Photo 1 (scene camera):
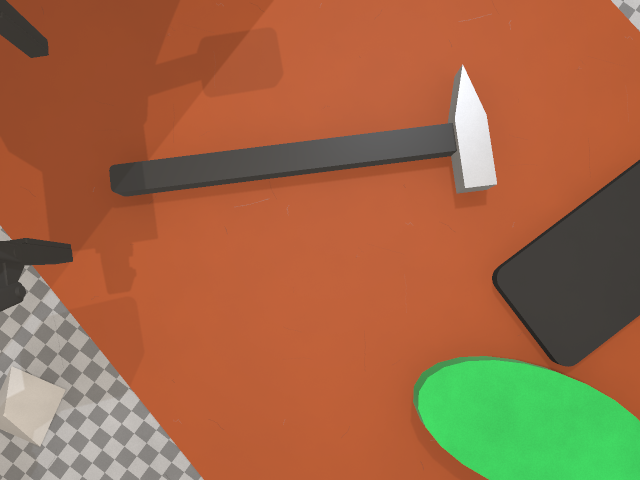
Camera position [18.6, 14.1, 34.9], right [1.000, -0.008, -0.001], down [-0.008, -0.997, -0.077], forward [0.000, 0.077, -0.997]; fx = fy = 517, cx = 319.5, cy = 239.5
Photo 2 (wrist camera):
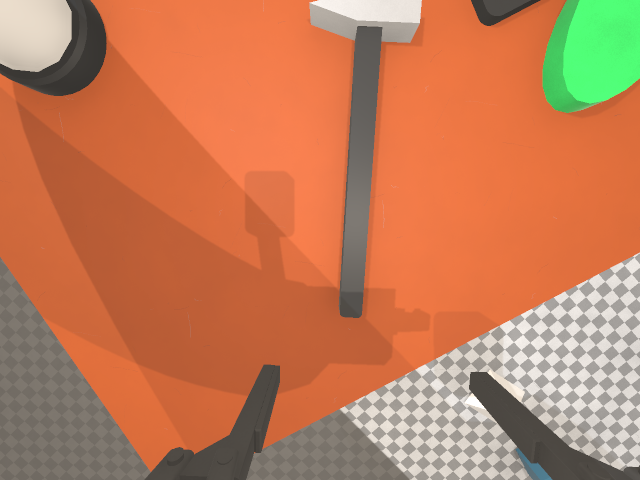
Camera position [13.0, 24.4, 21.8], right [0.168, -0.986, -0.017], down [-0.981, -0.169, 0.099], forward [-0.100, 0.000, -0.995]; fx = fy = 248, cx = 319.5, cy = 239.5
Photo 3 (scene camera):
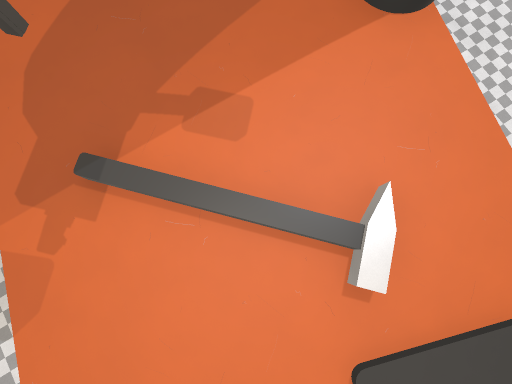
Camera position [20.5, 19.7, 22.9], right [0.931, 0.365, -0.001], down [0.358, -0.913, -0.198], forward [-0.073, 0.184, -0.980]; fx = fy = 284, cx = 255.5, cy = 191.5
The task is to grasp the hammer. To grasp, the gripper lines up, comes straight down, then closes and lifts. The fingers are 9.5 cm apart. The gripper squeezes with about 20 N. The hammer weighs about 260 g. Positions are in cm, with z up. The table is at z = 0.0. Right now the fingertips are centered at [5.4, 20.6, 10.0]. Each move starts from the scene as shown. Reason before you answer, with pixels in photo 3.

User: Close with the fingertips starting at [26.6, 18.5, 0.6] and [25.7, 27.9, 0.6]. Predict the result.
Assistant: Open fingertips: [326, 295] and [353, 177]
Their height above the table: 0.6 cm
Way in: clear.
The fingers overlap it by 1.0 cm from their tips.
Width at the pads: 1.8 cm
Once gripped, the pads press on it head-on.
Weight: about 260 g
Center of mass: [348, 237], 0.6 cm horizontally from the middle of where it's gripped
The pads can hold that.
Answer: It's held firmly, and lifts cleanly.

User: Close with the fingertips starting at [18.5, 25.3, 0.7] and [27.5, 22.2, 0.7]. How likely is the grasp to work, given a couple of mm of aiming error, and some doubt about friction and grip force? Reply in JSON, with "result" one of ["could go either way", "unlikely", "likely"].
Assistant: Open fingertips: [258, 175] and [353, 252]
Their height above the table: 0.7 cm
Way in: a finger hits the hammer at [365, 250].
Answer: {"result": "unlikely"}

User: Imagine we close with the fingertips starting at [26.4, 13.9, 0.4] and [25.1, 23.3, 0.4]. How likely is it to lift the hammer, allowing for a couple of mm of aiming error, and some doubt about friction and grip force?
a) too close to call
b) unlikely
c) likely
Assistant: Open fingertips: [303, 356] and [327, 228]
Their height above the table: 0.4 cm
Way in: a finger hits the hammer at [336, 227].
Answer: b

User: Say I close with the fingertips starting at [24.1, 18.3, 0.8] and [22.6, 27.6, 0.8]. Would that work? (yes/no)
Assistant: Open fingertips: [295, 286] and [317, 166]
Their height above the table: 0.8 cm
Way in: clear.
The fingers overlap it by 0.7 cm from their tips.
Width at the pads: 1.8 cm
Once gripped, the pads press on it head-on.
Weight: about 260 g
Center of mass: [348, 237], 3.3 cm horizontally from the middle of where it's gripped
The pads can hold that.
Answer: yes

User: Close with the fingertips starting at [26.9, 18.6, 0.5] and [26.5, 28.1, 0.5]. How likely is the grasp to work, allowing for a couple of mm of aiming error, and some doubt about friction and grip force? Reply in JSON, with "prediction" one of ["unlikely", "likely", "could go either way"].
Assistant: Open fingertips: [330, 295] and [362, 178]
Their height above the table: 0.5 cm
Way in: clear.
The fingers overlap it by 1.0 cm from their tips.
Width at the pads: 1.9 cm
Once gripped, the pads press on it head-on.
Weight: about 260 g
Center of mass: [348, 237], 0.2 cm horizontally from the middle of where it's gripped
The pads can hold that.
Answer: {"prediction": "likely"}

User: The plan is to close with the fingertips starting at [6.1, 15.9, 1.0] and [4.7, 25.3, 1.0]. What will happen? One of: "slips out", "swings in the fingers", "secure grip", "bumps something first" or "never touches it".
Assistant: Open fingertips: [64, 227] and [104, 115]
Their height above the table: 1.0 cm
Way in: clear.
The fingers overlap it by 0.6 cm from their tips.
Width at the pads: 1.8 cm
Once gripped, the pads press on it head-on.
Weight: about 260 g
Center of mass: [348, 237], 21.4 cm horizontally from the middle of where it's gripped
That's more twist than the pads can resist.
Answer: swings in the fingers
